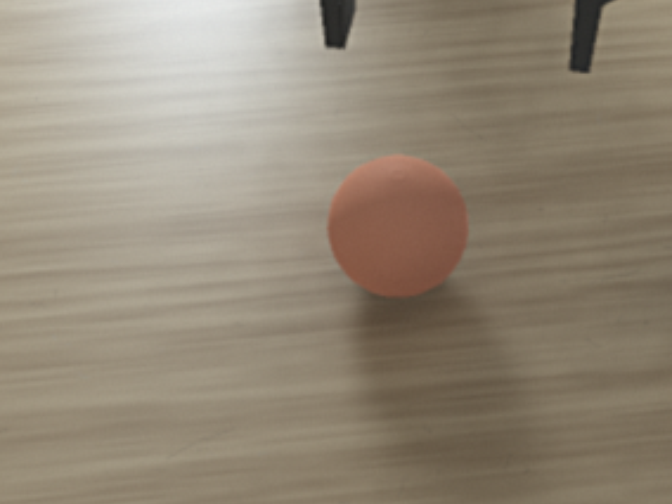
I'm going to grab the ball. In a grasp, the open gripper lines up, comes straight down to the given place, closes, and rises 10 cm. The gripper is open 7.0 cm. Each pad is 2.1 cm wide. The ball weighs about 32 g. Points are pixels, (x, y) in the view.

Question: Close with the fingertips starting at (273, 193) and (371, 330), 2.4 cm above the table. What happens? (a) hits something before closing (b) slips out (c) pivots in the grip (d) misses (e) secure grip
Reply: b
